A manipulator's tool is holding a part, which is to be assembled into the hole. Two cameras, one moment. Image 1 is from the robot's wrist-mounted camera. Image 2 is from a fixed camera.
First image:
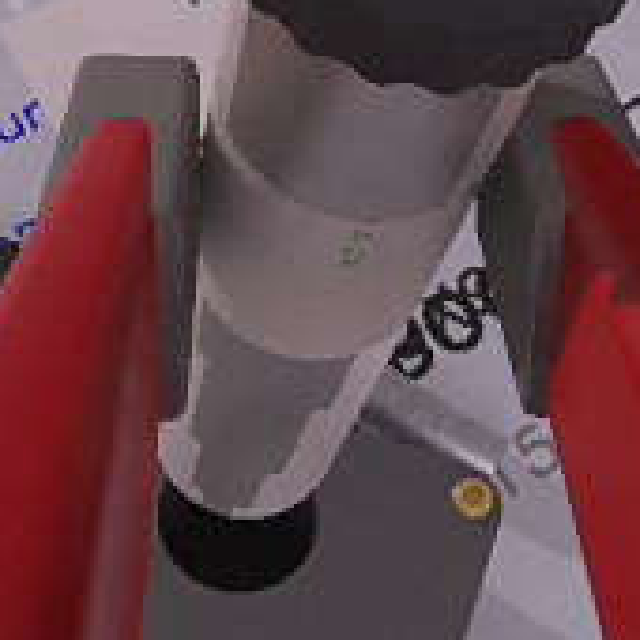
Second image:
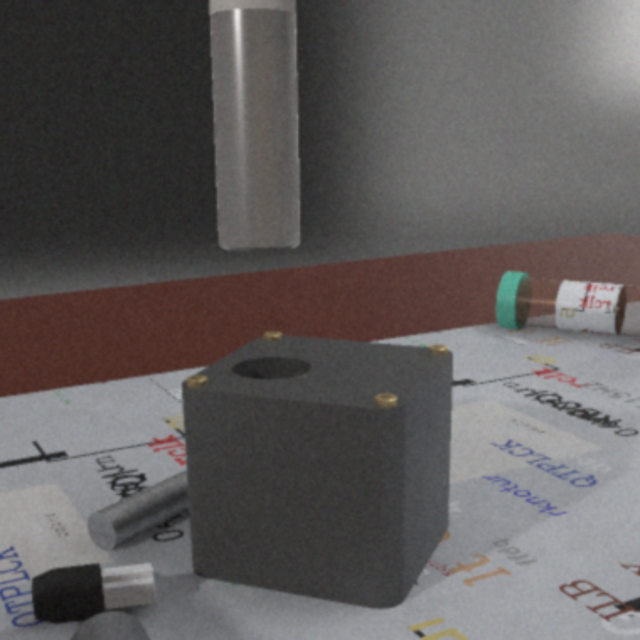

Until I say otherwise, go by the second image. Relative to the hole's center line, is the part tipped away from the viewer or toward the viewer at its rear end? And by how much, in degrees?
4.3° away
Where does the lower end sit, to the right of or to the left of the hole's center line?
Left
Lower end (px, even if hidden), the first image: [244, 433]
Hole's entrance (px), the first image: [238, 515]
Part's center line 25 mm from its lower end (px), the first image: [264, 375]
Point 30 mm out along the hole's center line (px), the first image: [243, 465]
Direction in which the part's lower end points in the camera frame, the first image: [-0.11, 0.56, 0.82]
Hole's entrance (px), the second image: [271, 367]
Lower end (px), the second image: [259, 247]
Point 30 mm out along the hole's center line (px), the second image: [268, 273]
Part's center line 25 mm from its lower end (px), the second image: [257, 162]
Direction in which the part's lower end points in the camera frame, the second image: [0.02, 0.97, 0.24]
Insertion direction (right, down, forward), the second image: [0.02, 0.95, 0.31]
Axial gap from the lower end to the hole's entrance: 38 mm
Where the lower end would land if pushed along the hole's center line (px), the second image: [263, 367]
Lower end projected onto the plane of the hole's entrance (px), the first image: [238, 500]
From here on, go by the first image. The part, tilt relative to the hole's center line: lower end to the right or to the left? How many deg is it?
4.3° left
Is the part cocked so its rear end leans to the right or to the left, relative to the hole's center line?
Right
